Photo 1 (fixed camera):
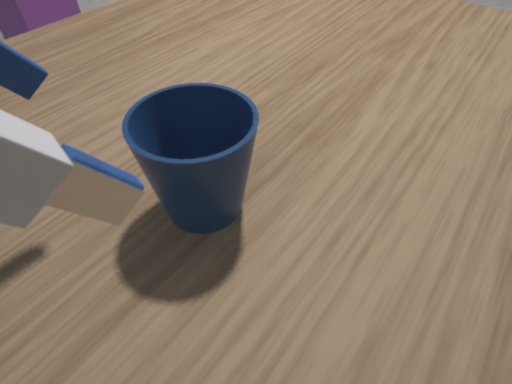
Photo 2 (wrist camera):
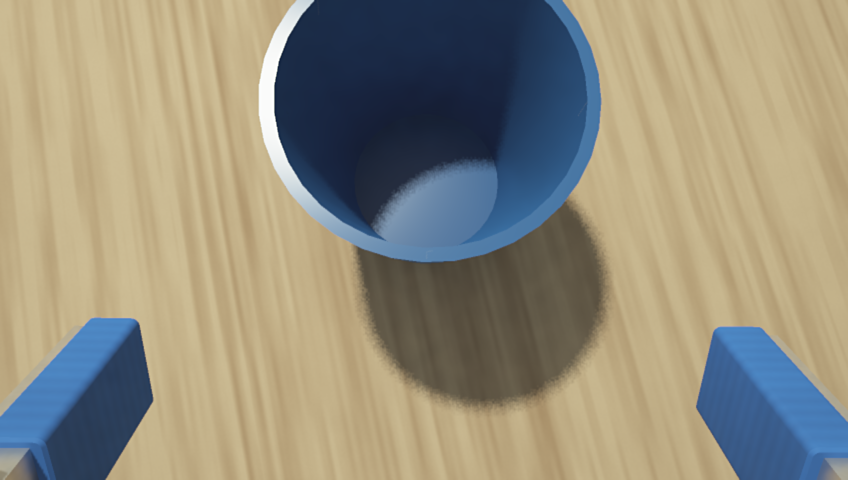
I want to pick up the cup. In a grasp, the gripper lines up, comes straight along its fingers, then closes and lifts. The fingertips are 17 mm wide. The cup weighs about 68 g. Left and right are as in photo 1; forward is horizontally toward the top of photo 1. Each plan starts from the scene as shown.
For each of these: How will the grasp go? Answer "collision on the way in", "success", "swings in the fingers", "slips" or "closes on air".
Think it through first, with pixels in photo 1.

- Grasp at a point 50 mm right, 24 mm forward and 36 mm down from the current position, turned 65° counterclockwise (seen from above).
Open fingertips: (96, 170) and (272, 141)
Their height above the table: 67 mm
Way in: clear.
The fingers overlap it by 24 mm from their tips.
Width at the pads: 78 mm
Once gripped, the pads press on it about 20° from head-on.
Weight: about 68 g
Center of mass: (199, 169)
The pads can hold that.
Answer: success

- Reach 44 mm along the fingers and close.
Open fingertips: (99, 122) and (183, 217)
Their height above the table: 67 mm
Way in: clear.
The fingers overlap it by 13 mm from their tips.
They meet a corner or a slope.
That's too steep for friction to hold.
Answer: slips

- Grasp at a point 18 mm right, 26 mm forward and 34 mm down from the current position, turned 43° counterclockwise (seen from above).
Open fingertips: (54, 143) and (223, 158)
Their height above the table: 69 mm
Way in: a finger hits the cup at (219, 156).
Answer: collision on the way in
